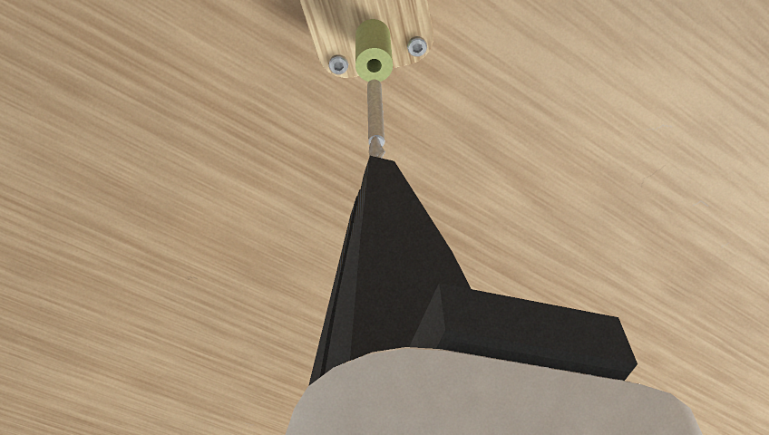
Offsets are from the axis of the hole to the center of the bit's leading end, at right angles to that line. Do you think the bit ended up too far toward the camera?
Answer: No

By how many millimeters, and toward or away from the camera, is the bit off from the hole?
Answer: 0.8 mm away from the camera.

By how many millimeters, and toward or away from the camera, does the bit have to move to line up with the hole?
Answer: 0.8 mm toward the camera.
